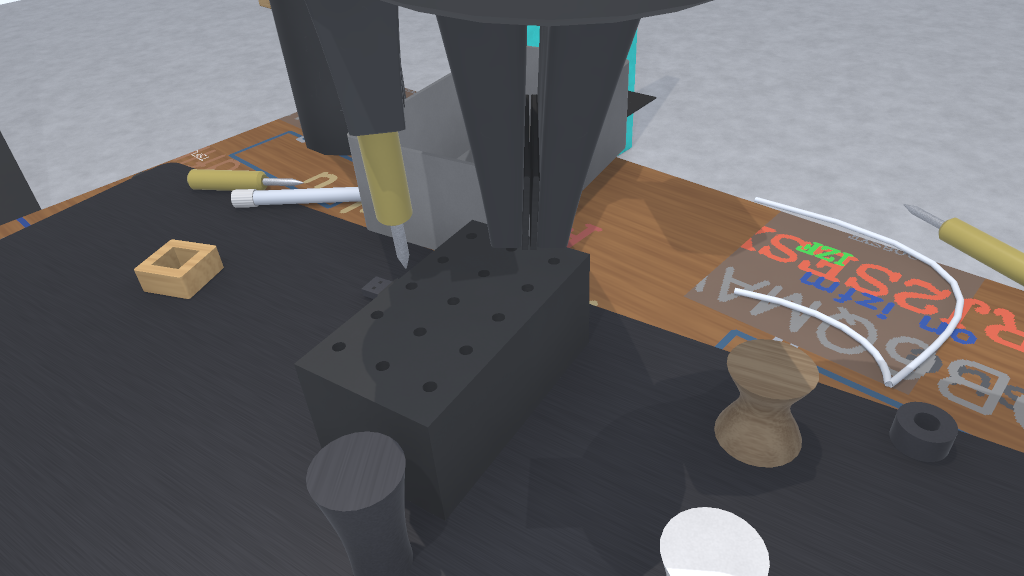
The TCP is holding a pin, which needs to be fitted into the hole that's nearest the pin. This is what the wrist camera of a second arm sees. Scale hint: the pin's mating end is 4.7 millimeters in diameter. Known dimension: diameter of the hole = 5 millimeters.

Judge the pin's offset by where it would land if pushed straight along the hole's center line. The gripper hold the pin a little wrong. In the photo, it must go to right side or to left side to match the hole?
Right side
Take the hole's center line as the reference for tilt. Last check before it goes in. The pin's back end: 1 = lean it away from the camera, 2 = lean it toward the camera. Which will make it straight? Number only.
1
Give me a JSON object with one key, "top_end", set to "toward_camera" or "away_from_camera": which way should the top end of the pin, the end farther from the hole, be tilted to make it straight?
{"top_end": "away_from_camera"}
